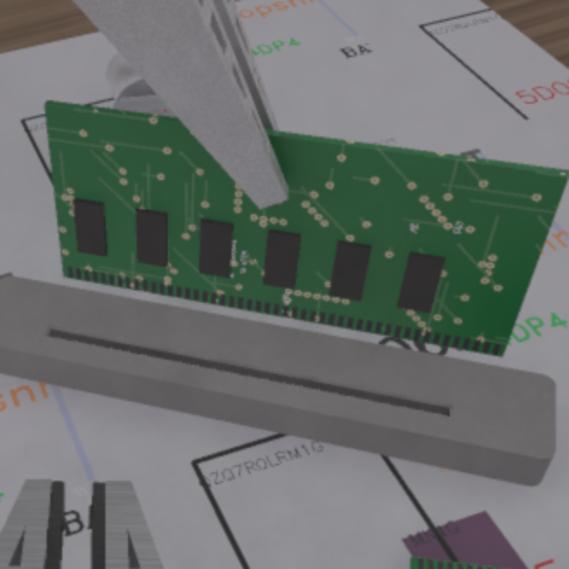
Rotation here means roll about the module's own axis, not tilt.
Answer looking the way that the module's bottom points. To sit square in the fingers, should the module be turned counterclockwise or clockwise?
Counterclockwise
